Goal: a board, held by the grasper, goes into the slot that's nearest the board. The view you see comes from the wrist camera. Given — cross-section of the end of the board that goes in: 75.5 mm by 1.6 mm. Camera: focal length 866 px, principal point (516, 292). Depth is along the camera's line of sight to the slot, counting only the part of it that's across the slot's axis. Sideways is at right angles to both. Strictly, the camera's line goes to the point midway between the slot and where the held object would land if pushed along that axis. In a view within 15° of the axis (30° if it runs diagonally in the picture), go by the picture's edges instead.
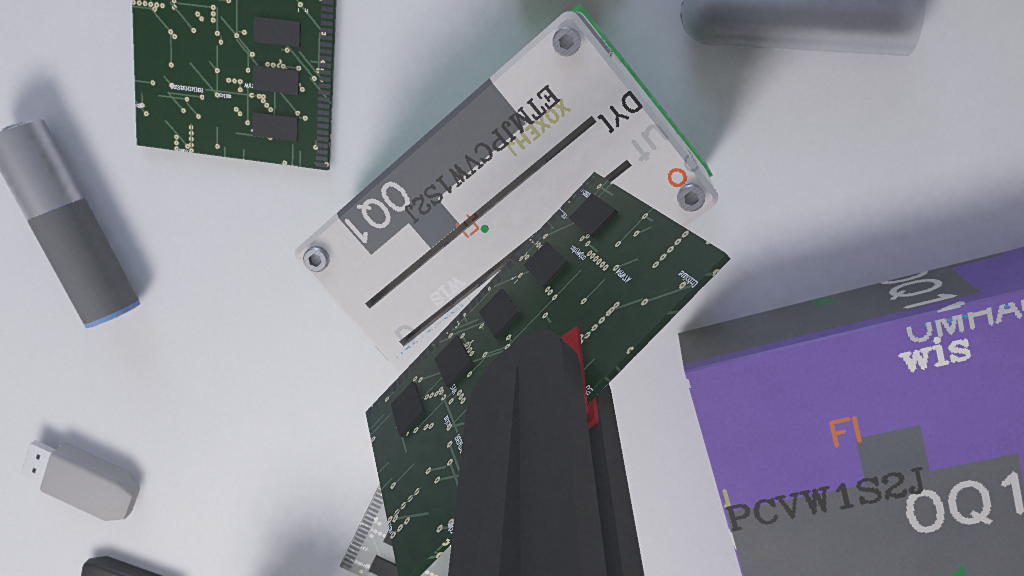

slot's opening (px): (509, 257)

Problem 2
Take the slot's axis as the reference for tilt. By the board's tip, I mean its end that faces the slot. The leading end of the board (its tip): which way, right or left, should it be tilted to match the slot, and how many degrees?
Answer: Right, 20°

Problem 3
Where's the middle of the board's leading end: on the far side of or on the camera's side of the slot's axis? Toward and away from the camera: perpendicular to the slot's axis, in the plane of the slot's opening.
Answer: far side

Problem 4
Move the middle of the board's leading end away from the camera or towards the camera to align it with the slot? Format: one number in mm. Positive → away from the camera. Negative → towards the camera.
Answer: -4

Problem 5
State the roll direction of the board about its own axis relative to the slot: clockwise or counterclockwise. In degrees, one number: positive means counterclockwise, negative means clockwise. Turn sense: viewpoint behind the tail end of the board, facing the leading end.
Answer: +4

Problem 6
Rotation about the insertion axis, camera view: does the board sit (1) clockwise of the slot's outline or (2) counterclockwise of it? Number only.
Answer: 2
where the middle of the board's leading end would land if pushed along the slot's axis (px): (495, 266)
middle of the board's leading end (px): (480, 295)

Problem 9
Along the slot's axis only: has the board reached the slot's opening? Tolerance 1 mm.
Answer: no
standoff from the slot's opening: 23 mm
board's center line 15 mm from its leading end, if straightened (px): (469, 317)
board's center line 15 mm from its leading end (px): (495, 319)

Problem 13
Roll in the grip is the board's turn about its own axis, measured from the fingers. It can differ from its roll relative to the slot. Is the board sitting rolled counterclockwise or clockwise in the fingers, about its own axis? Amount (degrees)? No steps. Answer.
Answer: 0 degrees
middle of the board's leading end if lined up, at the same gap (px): (496, 285)
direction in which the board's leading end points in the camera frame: [-0.25, -0.33, 0.91]

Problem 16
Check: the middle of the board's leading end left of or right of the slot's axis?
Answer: left
